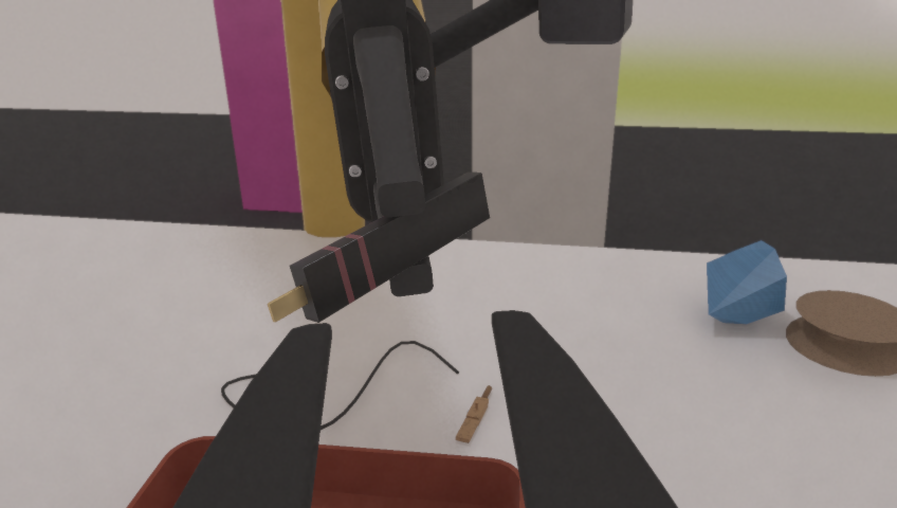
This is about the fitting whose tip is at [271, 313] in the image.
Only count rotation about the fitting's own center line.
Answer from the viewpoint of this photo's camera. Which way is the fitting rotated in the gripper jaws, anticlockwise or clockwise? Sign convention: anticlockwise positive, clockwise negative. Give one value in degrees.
9.1
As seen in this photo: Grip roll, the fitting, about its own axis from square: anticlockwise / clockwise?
Anticlockwise
